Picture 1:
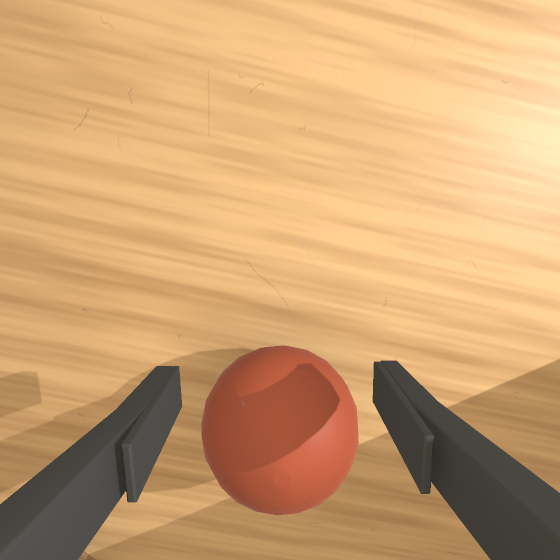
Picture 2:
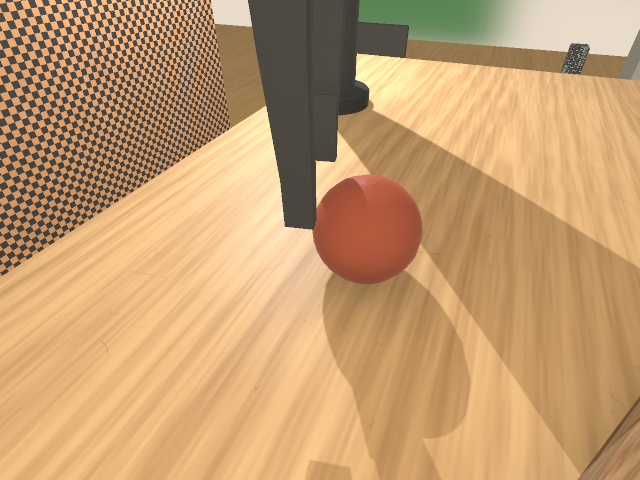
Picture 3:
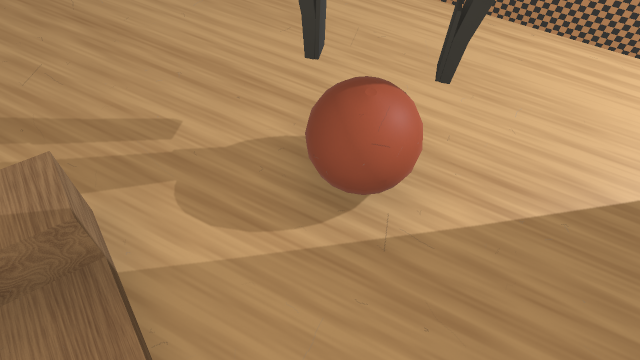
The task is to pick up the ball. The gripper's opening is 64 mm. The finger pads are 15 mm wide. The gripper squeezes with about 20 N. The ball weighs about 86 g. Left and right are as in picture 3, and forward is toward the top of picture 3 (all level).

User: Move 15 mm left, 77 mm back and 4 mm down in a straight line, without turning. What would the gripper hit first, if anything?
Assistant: Nothing
